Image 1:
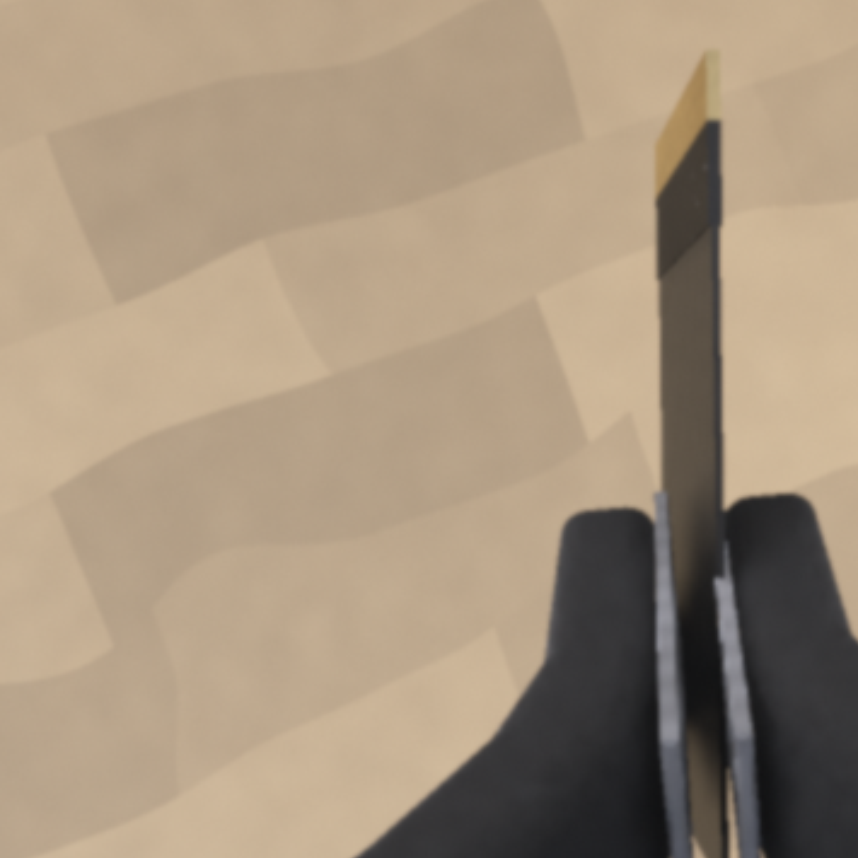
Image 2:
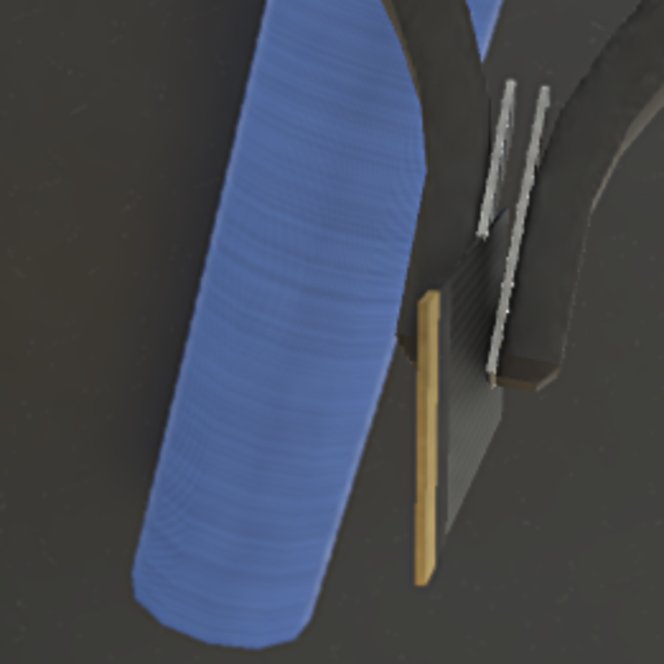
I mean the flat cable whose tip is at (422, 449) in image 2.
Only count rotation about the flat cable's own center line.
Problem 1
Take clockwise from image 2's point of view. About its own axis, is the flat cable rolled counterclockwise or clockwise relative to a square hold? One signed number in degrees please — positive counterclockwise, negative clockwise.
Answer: 8
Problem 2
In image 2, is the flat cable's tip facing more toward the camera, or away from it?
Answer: Toward
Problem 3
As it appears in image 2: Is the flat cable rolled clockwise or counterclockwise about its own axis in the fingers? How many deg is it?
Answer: Counterclockwise, 8°
